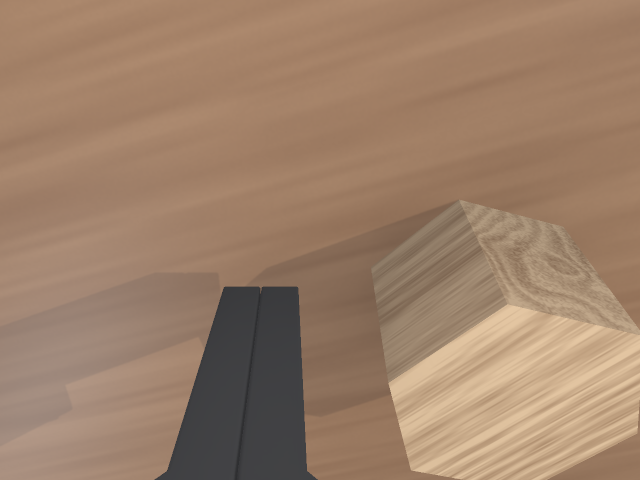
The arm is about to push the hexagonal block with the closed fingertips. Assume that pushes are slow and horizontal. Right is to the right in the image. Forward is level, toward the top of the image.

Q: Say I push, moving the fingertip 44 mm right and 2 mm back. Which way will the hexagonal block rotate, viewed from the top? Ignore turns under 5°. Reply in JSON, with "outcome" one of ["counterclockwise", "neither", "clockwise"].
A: {"outcome": "clockwise"}

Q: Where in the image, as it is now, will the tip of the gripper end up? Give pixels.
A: [488, 324]

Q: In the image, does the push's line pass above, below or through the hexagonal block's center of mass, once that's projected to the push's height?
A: Above it

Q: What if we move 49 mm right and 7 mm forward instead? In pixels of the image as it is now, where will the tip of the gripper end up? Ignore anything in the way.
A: [523, 288]
